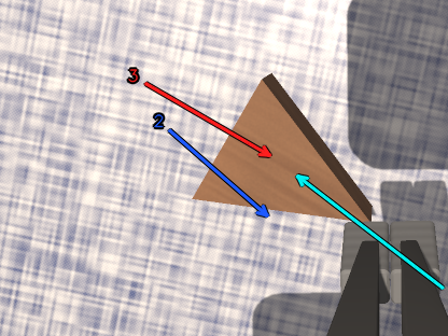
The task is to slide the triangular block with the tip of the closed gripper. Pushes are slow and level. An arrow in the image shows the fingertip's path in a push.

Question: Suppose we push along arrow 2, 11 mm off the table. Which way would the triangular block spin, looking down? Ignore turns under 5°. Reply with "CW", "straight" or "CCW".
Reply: CCW
